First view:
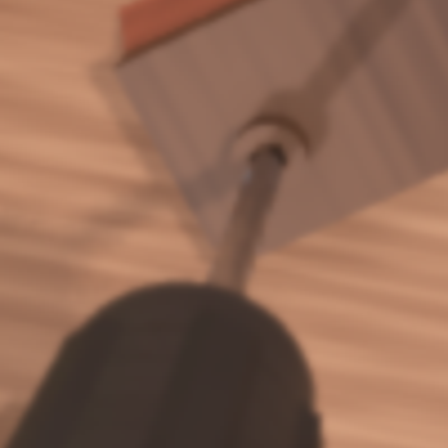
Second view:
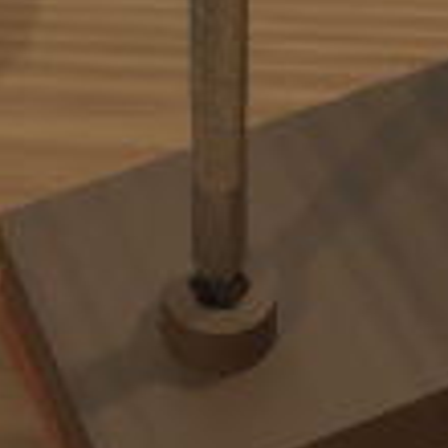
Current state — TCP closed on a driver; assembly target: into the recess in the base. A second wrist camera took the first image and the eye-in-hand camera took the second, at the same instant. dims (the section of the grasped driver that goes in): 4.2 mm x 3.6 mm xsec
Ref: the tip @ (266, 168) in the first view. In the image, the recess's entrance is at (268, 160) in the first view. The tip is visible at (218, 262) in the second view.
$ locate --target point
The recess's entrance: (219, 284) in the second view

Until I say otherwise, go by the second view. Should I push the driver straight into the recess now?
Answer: Yes. It's lined up and straight, so guide it straight in.
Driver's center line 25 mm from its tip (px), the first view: (240, 244)
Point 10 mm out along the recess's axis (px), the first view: (259, 188)
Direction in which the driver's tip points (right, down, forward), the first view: [-0.03, -0.27, 0.96]
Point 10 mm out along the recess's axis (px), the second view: (219, 193)
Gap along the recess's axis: 2.6 mm
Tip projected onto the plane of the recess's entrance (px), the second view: (218, 285)
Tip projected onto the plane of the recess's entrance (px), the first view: (268, 161)

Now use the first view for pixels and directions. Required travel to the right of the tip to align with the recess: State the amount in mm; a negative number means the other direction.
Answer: 0.0
